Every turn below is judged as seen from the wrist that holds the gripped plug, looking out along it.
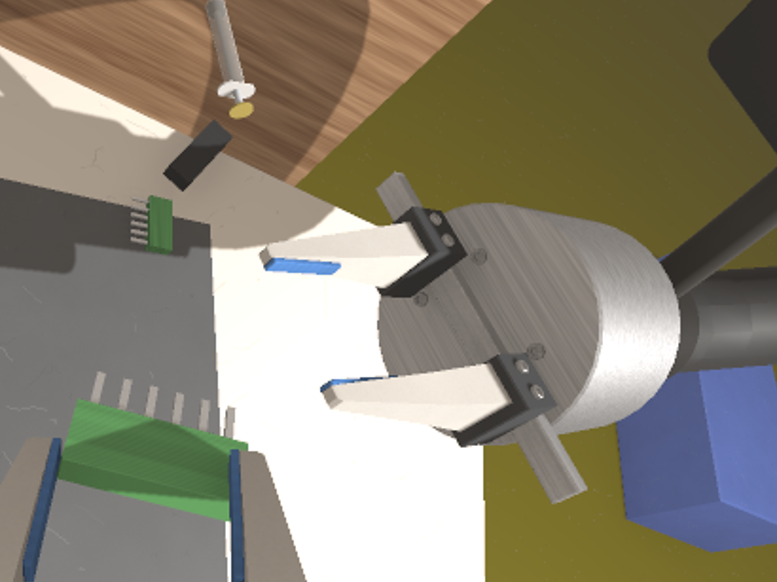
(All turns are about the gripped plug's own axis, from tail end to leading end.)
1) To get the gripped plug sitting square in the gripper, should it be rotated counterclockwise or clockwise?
Counterclockwise

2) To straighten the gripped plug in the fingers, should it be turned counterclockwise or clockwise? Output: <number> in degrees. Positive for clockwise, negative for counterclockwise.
-12
